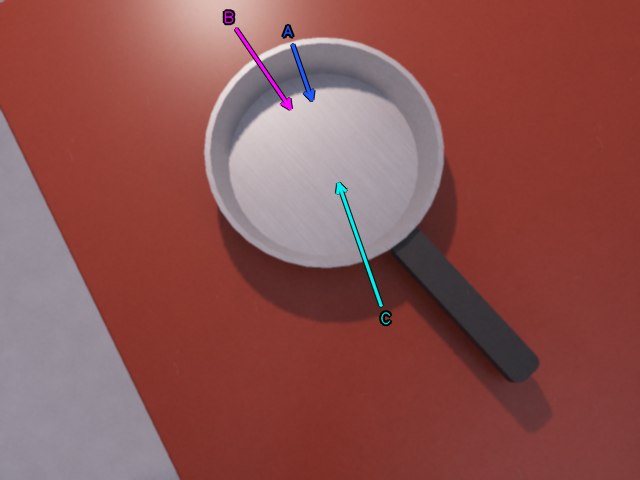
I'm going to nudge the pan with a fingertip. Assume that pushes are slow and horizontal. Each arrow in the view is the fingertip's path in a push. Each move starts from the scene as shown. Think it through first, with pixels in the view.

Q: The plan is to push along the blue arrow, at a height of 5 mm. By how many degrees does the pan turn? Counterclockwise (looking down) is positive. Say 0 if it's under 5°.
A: Center of mass: (332, 169)
Path: (292, 45) to (311, 99)
Looking along the push, its line passes 3 mm left of the center of mass.
That leaves almost no lever to turn it.
Answer: 0

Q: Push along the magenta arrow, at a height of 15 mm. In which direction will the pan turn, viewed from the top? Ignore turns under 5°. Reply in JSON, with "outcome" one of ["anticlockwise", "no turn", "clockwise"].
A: Center of mass: (332, 169)
Path: (236, 29) to (290, 108)
Looking along the push, its line passes 1 mm right of the center of mass.
That leaves almost no lever to turn it.
Answer: {"outcome": "no turn"}
